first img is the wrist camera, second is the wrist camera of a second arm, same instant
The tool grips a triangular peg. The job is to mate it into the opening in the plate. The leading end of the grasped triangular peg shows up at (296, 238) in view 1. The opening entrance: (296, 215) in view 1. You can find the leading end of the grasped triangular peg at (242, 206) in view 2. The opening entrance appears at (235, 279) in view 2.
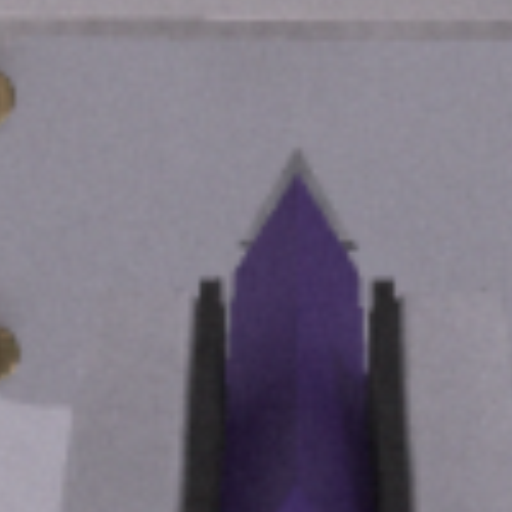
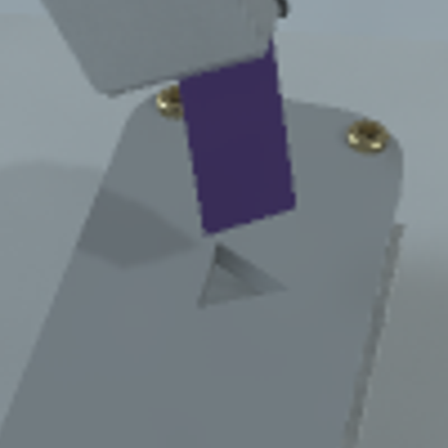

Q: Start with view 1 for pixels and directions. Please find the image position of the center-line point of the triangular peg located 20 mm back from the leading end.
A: (296, 337)

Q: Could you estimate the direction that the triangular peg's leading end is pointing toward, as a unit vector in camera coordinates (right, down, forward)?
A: [0.00, -0.19, 0.98]

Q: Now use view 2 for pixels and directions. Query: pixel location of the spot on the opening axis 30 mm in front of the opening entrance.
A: (252, 78)

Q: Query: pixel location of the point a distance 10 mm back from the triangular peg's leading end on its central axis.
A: (231, 137)

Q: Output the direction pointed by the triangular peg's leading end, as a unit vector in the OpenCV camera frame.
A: [0.08, 0.82, 0.56]

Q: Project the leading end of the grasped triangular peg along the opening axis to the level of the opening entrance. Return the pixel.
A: (235, 279)

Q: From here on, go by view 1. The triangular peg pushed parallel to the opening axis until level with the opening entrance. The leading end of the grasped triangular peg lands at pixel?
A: (297, 214)

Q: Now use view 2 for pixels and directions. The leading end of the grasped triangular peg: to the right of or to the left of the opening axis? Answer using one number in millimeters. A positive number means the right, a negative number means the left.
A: 0.1

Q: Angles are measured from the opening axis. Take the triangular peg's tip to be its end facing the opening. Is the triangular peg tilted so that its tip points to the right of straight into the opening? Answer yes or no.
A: yes
